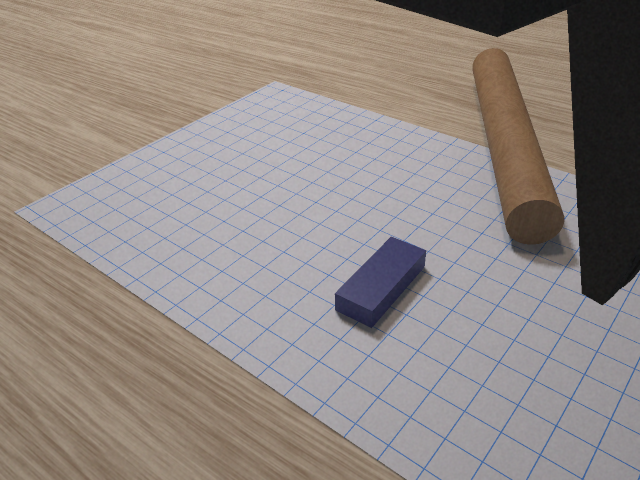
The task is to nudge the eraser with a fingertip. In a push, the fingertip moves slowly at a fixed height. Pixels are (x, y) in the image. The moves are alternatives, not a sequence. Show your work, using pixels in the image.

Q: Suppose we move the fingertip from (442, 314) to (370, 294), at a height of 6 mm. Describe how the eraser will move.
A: Center of mass: (381, 279)
Looking along the push, its line passes 13 mm left of the center of mass.
Pushing on the left turns it clockwise.
Answer: It slides, and turns clockwise by about 25° (seen from above).

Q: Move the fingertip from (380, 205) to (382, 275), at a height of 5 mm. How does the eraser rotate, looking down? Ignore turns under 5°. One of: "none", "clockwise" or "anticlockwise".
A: Center of mass: (381, 279)
The line of the push goes through the center of mass.
The fingertip meets that side 58° from head-on, so it slides along it, and the force ends up left of the center of mass.
That turns it clockwise.
Answer: clockwise

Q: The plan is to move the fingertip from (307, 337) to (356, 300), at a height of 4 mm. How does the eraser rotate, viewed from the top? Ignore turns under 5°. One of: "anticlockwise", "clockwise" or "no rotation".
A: Center of mass: (381, 279)
The line of the push goes through the center of mass.
That leaves almost no lever to turn it.
Answer: no rotation

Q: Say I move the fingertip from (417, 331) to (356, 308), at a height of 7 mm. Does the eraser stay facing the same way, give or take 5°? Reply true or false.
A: Center of mass: (381, 279)
Looking along the push, its line passes 26 mm left of the center of mass.
Pushing on the left turns it clockwise.
Answer: false

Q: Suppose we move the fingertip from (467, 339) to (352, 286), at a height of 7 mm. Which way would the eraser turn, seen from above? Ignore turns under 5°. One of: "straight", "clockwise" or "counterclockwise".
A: Center of mass: (381, 279)
Looking along the push, its line passes 13 mm left of the center of mass.
Pushing on the left turns it clockwise.
Answer: clockwise

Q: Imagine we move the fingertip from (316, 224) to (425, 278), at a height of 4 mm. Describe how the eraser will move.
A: Center of mass: (381, 279)
Looking along the push, its line passes 16 mm left of the center of mass.
Pushing on the left turns it clockwise.
Answer: It slides, and turns clockwise by about 55° (seen from above).

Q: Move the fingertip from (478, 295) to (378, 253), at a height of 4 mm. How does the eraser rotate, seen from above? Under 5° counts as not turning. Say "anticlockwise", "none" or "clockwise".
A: Center of mass: (381, 279)
Looking along the push, its line passes 18 mm right of the center of mass.
Pushing on the right turns it counterclockwise.
Answer: anticlockwise

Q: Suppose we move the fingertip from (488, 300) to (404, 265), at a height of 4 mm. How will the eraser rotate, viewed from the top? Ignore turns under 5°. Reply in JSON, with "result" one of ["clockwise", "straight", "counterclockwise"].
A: Center of mass: (381, 279)
Looking along the push, its line passes 17 mm right of the center of mass.
Pushing on the right turns it counterclockwise.
Answer: {"result": "counterclockwise"}
